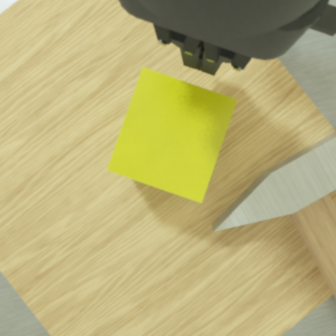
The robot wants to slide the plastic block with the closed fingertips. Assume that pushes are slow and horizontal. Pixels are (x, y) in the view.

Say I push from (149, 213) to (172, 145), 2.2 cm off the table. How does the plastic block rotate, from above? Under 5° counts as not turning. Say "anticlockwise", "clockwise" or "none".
none
